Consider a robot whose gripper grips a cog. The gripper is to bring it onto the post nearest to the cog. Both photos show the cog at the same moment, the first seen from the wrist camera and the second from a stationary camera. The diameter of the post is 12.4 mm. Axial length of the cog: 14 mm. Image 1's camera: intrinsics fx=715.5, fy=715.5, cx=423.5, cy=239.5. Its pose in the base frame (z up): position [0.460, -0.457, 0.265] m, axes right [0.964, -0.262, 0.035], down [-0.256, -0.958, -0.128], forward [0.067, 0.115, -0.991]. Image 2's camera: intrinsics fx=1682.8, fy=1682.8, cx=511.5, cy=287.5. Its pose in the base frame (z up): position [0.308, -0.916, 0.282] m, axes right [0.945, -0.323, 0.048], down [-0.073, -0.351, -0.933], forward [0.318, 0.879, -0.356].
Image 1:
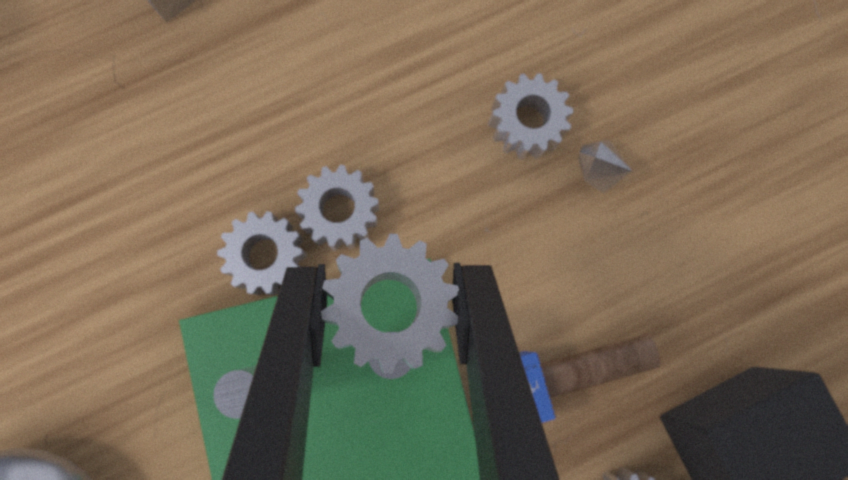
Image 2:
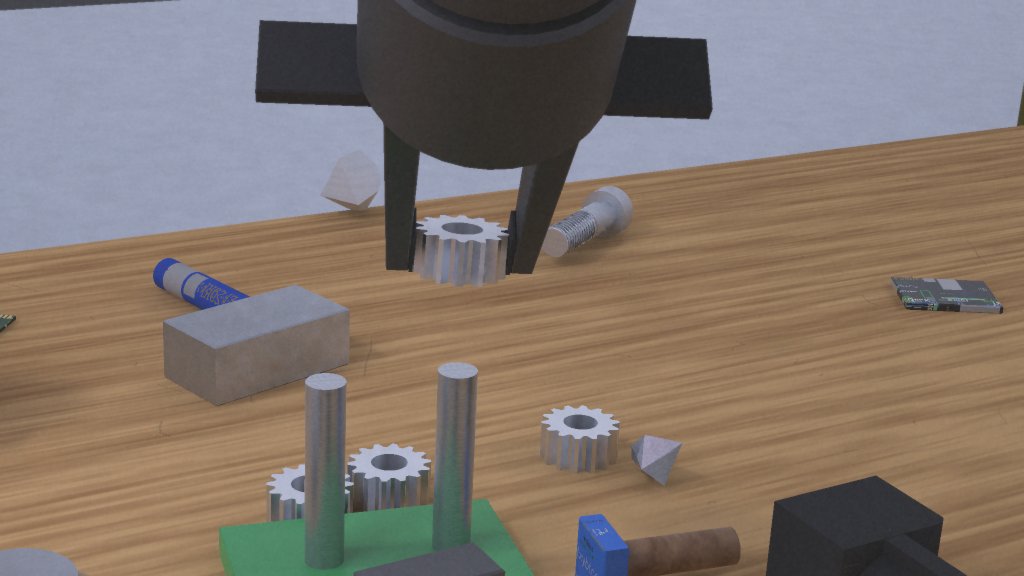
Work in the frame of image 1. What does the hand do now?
Tilt the cog's tail end 2 degrees to the left and 2 degrees toward the bottom of the picture, pivoting on its leading end. Move the cog 12 mm toward the bottom of the picture. Then push it straight on.
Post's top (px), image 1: [391, 355]
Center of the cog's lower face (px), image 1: [388, 307]
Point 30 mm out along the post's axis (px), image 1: [390, 359]
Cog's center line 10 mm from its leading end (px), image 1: [390, 304]
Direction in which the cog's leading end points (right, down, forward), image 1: [-0.08, 0.17, 0.98]
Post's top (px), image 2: [457, 370]
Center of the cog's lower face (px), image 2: [458, 271]
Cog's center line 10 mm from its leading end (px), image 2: [461, 241]
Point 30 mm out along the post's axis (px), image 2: [461, 279]
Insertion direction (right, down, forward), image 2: [-0.05, 0.93, 0.36]
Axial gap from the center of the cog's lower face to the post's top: 28 mm
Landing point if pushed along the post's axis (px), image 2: [455, 355]
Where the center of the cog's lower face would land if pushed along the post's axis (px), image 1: [390, 311]
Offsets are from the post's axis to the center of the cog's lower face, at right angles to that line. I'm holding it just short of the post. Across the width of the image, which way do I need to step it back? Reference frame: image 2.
To the right.
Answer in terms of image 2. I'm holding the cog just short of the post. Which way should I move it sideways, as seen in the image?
Right.
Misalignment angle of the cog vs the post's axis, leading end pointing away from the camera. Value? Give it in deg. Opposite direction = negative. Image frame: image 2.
-3
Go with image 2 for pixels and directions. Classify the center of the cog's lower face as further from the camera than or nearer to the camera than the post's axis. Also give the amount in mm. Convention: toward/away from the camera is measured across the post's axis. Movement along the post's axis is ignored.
12 mm further
